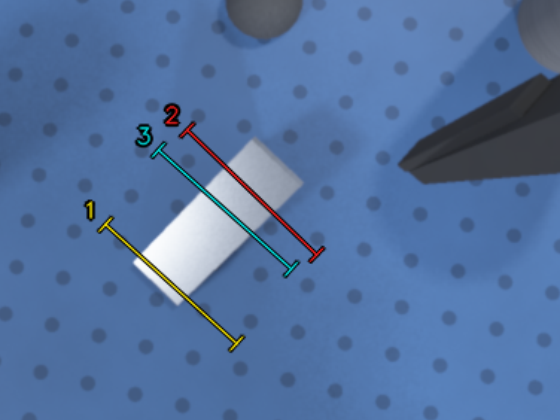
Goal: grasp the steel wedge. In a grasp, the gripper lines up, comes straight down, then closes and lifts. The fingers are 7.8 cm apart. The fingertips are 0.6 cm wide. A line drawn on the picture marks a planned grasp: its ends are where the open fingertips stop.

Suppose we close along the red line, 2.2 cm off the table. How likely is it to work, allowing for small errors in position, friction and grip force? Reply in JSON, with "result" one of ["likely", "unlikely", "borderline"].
{"result": "likely"}
